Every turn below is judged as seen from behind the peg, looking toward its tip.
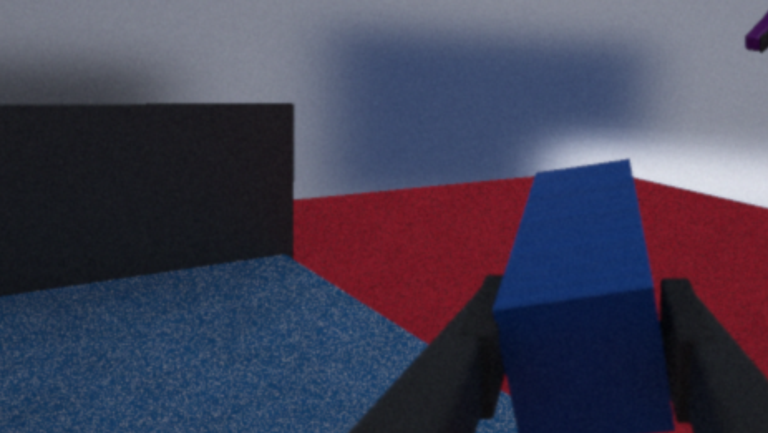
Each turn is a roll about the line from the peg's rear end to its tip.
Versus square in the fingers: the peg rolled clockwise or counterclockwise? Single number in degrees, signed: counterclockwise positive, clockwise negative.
10
